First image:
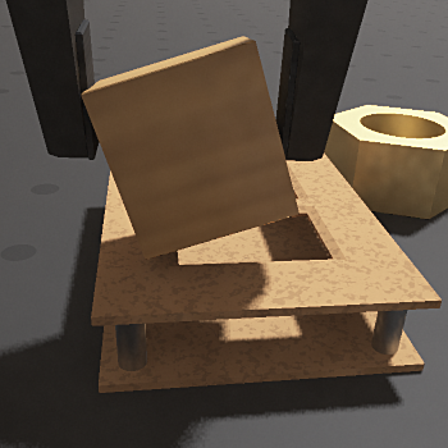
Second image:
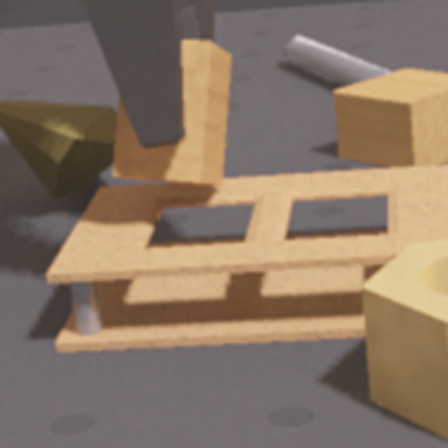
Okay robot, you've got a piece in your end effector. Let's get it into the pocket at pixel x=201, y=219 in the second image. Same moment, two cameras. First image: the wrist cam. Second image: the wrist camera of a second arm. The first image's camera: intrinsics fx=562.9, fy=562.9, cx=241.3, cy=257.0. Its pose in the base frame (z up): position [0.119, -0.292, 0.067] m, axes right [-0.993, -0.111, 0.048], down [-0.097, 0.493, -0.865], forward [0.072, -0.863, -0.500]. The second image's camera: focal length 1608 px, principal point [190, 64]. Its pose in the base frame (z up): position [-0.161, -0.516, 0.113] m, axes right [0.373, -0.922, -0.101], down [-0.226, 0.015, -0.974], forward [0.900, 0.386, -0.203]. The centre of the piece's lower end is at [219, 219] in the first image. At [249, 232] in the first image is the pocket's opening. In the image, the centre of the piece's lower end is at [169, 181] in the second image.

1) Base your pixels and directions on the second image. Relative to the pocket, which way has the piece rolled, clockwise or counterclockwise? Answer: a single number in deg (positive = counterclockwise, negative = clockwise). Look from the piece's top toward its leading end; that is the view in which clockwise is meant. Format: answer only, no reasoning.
-3

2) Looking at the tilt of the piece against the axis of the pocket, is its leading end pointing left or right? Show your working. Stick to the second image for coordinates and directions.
Leading end at [169, 181]
10 mm back along its center line: [172, 133]
If it were straight, that would be at [163, 134]
The difference has a component of 8.8 px right
At about 4.84 px/mm, that's 8.8 / 4.84 = 1.8 mm
Its top leans asin(1.8 / 10) = 10° that way, so its leading end points left
=> Left

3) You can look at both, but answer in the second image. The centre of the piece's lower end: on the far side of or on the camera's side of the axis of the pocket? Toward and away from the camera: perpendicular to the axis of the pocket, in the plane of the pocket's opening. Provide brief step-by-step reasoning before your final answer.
The second image: leading end at [169, 181], pocket at [201, 219]
The first image: leading end at [219, 219], pocket at [249, 232]
Let g be the gap along the axis, d the offset away from the second image's camera, and s the offset to the right in the second image
s ≈ -5.8 mm
In the second image it looks 8.6 mm out along the axis: 0.95 g + 0.3 d = 8.6
In the first image it looks -5.5 mm across the axis (right is positive): -0.94 d - 0.34 s = -5.5
Solving: g = 6.5 mm, d = 7.9 mm
=> Far side

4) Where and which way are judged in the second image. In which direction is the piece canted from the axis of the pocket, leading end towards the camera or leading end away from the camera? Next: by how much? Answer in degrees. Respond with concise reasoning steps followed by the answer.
If it were straight, the piece would be seen about 74° from end-on
It's seen about 90° from end-on
Its top leans 90 - 74 = 16° away from the camera, so its leading end points towards the camera
=> 16 degrees towards

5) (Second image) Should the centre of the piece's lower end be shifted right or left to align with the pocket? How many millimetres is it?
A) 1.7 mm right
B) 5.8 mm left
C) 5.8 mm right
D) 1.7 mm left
C

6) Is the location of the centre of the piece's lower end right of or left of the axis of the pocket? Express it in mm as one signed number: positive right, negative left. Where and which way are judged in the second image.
-5.8
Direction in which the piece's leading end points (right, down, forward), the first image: [0.27, 0.87, 0.40]
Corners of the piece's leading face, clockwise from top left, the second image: [112, 176], [200, 183], [221, 185], [139, 179]
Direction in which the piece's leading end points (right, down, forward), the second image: [-0.08, 0.99, -0.08]
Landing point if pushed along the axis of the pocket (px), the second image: [172, 211]
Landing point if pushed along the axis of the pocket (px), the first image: [218, 251]
